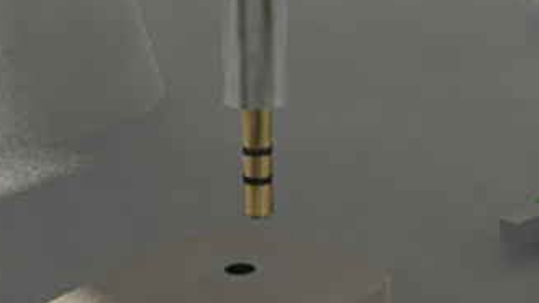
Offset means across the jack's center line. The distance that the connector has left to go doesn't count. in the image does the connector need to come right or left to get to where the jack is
left
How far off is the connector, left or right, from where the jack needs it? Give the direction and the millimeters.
2.4 mm right
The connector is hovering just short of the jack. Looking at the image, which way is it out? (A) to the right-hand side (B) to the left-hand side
A
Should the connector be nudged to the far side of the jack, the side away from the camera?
Yes
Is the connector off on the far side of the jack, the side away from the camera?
No
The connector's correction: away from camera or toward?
Away from the camera.
